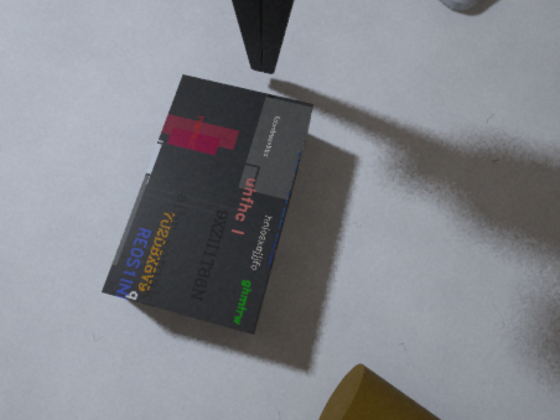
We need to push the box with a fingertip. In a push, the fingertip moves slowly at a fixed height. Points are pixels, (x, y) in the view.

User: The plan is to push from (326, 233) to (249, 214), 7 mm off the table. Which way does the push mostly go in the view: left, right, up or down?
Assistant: left

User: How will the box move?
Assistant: It slides along with almost no turn.
